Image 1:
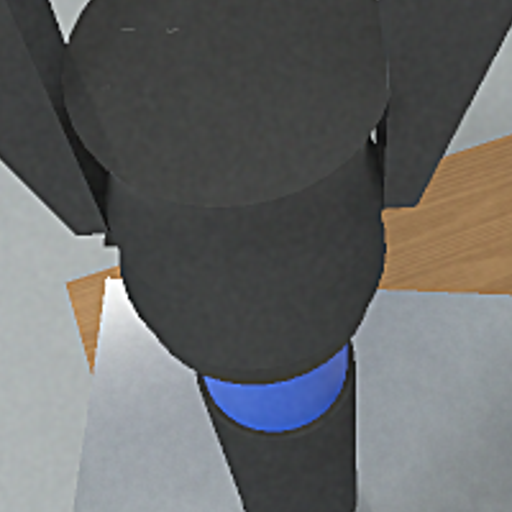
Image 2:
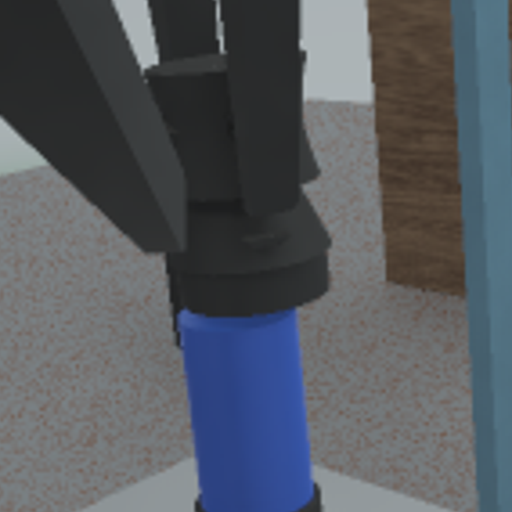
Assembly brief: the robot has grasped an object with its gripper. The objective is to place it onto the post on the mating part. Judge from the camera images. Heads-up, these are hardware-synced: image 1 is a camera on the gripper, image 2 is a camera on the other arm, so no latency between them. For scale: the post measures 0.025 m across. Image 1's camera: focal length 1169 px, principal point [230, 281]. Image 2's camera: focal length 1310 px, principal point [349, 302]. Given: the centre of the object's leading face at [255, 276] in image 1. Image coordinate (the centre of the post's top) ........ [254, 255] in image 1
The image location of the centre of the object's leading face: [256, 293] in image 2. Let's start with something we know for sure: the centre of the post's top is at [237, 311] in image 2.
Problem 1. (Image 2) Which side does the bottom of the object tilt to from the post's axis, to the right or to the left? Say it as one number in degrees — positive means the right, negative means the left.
+1
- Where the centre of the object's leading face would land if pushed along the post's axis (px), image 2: [257, 306]
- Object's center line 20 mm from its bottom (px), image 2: [243, 201]
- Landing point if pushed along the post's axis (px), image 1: [257, 285]
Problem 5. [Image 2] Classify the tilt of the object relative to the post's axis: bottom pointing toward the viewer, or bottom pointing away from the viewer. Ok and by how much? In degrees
1° toward
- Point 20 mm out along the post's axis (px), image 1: [241, 185]
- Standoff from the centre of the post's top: 2.9 mm
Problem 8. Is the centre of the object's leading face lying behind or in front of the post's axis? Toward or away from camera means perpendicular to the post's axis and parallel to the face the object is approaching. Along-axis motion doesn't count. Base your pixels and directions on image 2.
Behind
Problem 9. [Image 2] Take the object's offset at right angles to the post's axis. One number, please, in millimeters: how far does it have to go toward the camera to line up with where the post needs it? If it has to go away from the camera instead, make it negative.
+1.7 mm
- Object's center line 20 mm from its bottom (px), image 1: [246, 205]
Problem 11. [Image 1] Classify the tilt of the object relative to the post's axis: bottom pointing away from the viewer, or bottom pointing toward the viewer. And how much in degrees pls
1° toward
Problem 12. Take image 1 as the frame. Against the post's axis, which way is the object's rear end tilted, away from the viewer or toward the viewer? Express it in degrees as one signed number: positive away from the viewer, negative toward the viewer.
+1
